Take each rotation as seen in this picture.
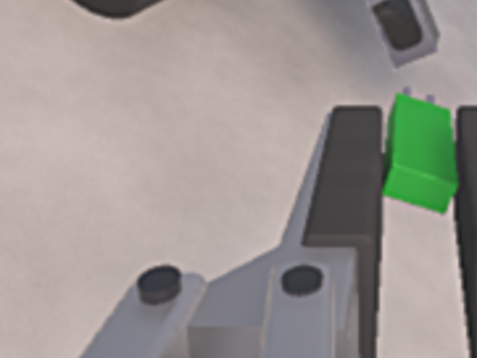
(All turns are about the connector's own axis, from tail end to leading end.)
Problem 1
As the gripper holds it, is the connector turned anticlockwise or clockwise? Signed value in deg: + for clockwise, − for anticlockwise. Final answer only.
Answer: 19
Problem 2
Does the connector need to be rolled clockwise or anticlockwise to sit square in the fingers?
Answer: Anticlockwise
